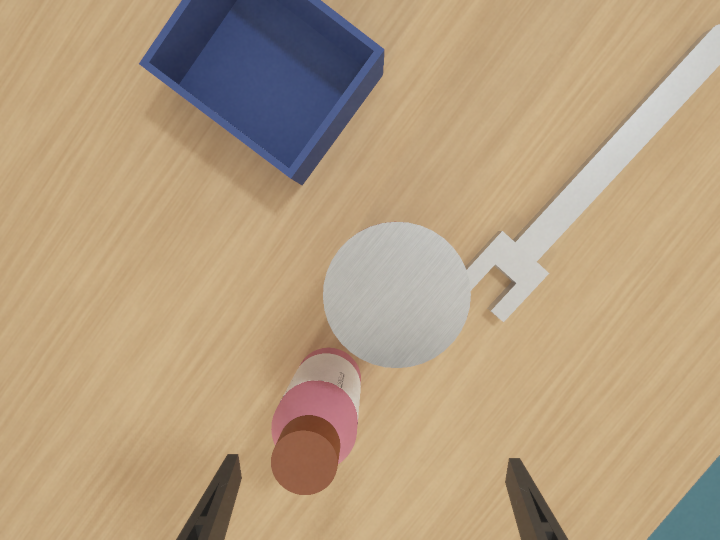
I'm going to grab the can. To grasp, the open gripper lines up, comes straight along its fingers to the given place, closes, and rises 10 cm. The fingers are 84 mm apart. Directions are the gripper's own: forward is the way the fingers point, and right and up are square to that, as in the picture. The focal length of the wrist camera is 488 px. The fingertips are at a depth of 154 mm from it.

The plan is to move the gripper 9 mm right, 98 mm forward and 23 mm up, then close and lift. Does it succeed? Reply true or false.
true
